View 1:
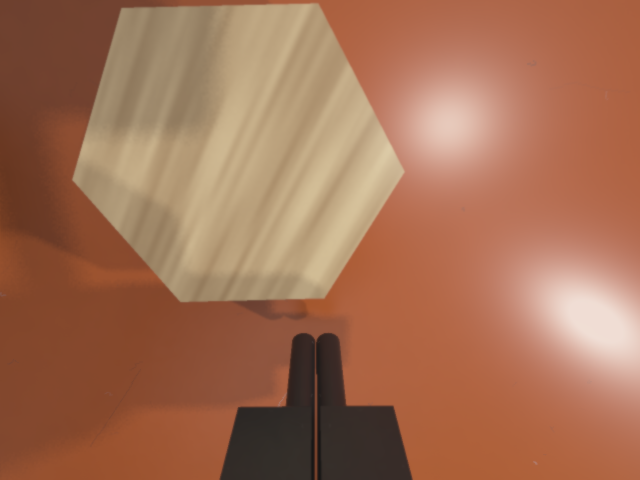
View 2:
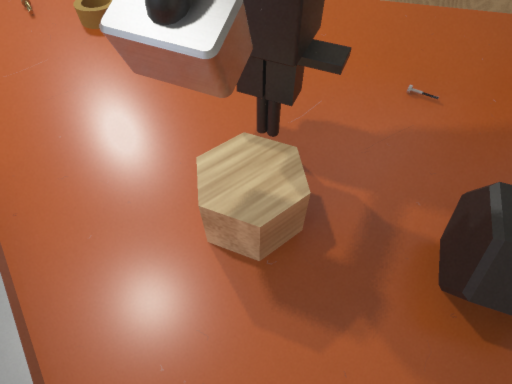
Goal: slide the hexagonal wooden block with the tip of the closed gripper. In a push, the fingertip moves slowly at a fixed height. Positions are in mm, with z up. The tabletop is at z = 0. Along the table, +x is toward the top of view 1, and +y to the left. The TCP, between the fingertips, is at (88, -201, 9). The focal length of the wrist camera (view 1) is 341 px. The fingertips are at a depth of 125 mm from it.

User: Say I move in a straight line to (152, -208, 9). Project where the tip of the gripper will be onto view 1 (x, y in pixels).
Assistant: (339, 164)

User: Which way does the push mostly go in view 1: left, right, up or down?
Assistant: up

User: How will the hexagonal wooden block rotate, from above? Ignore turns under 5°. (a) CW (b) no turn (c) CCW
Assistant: c
